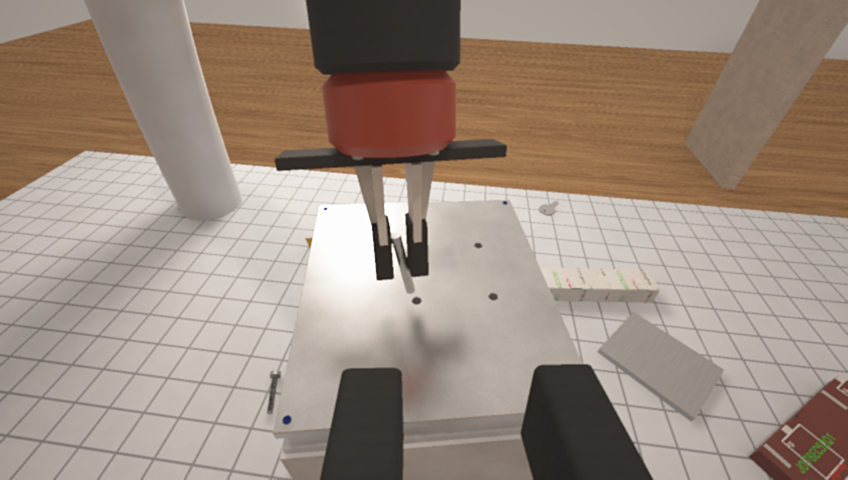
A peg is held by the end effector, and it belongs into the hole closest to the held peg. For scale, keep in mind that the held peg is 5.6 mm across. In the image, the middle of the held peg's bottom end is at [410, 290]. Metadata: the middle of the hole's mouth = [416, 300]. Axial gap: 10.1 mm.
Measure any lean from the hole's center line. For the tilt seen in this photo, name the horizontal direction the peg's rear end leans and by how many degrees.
Left, 10°
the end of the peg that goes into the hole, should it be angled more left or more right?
left
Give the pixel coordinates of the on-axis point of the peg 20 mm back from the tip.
[404, 267]
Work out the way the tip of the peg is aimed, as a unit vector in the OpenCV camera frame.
[0.15, 0.72, 0.68]
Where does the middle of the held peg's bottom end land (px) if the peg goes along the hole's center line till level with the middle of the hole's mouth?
[410, 301]
